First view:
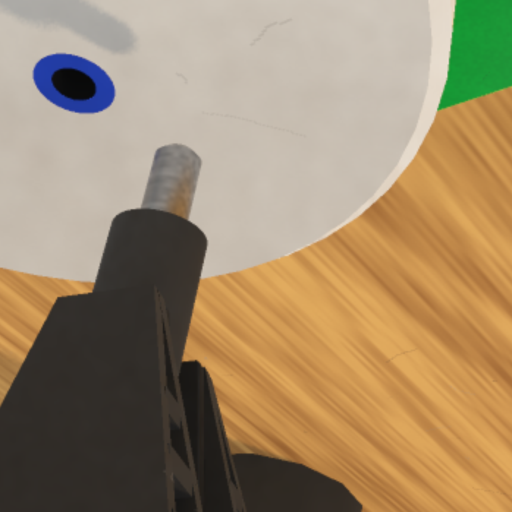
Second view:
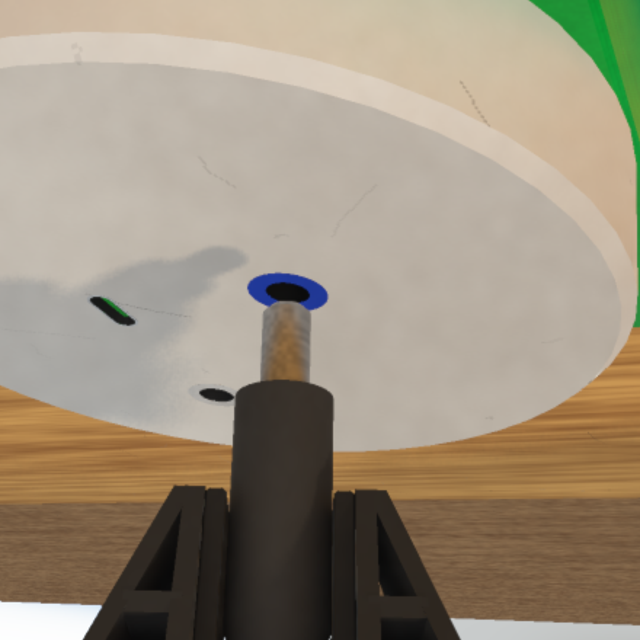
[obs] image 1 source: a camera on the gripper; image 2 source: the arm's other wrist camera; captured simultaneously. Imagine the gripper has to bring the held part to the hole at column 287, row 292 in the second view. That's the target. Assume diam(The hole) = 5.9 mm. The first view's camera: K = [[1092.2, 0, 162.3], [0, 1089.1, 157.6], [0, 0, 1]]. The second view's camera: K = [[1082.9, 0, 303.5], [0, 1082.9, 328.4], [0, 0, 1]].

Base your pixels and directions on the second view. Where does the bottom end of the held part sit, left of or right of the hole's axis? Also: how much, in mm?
0.2 mm right
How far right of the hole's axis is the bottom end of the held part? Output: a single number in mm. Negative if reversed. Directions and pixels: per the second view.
0.2
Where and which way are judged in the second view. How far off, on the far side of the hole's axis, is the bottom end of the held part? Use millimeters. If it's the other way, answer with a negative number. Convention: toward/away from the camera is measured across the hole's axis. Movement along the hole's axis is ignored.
-16.2
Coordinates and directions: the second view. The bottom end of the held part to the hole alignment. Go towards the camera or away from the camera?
away
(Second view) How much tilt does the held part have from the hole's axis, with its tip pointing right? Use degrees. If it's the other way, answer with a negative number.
-6
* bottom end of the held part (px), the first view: (179,153)
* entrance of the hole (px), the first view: (73,84)
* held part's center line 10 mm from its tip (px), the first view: (161,227)
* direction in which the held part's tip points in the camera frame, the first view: [0.21, -0.82, 0.54]
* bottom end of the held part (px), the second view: (287,308)
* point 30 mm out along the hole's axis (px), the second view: (256,514)
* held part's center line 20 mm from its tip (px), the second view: (281,478)
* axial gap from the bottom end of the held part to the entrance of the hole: 10.2 mm
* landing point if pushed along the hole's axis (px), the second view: (298,231)
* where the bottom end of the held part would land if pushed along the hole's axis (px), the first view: (198,89)
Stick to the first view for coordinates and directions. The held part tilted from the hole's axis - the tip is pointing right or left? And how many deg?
3° left
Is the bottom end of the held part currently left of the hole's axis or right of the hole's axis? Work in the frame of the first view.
right
